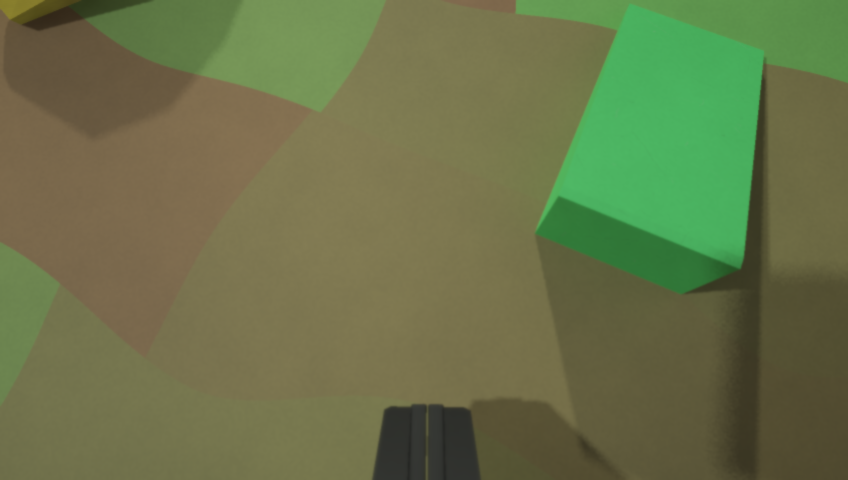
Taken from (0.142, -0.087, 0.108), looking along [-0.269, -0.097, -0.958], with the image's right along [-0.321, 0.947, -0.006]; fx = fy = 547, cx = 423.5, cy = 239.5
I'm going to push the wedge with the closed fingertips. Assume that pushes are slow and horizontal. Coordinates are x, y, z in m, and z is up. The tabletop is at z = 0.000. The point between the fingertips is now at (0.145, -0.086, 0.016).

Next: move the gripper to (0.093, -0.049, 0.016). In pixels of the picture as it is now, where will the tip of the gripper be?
(720, 199)

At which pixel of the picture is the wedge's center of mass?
(654, 156)

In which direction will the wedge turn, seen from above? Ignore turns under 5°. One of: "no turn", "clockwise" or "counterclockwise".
counterclockwise

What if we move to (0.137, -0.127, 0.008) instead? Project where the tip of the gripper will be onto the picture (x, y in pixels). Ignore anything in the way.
(232, 303)

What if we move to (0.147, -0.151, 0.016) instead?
(62, 306)

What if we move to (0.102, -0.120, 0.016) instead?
(329, 132)

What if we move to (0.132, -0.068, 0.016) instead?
(559, 380)
